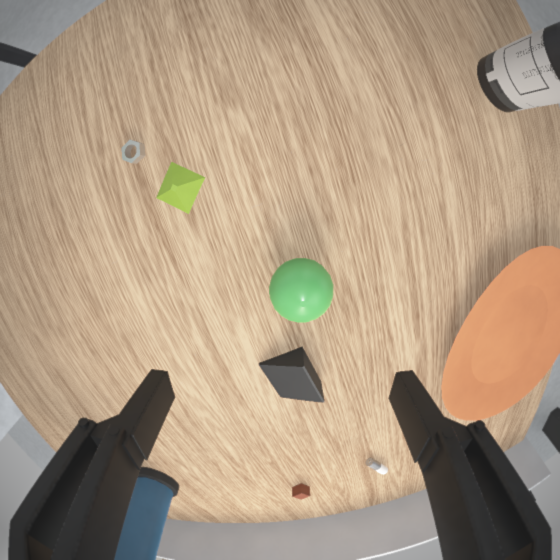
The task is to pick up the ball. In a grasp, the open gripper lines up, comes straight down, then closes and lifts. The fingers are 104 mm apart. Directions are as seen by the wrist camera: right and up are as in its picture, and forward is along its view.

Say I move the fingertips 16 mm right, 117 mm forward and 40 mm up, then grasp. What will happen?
It's held firmly, and lifts cleanly.

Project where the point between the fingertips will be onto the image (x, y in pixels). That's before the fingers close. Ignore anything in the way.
(298, 291)
